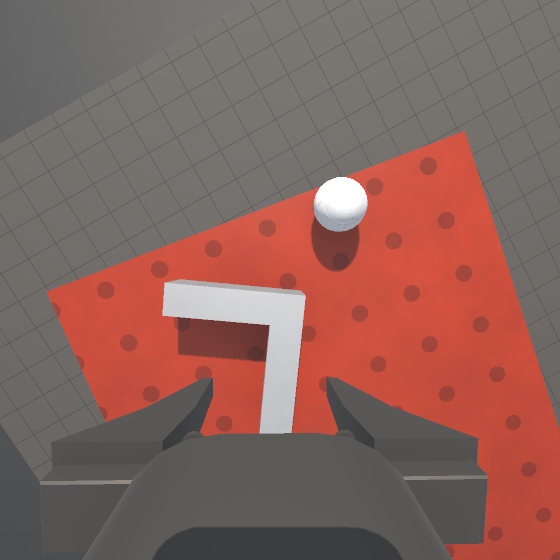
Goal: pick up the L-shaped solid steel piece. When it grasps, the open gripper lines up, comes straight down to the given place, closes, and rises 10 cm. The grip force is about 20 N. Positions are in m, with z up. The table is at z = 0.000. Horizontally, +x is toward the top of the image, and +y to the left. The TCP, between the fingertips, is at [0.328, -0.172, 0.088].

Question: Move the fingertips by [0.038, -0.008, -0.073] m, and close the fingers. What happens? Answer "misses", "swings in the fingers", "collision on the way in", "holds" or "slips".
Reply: collision on the way in

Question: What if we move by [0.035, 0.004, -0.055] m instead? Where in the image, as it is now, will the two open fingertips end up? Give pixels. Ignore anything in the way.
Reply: [223, 294] and [304, 295]

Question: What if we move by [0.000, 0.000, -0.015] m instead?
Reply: [218, 373] and [321, 373]
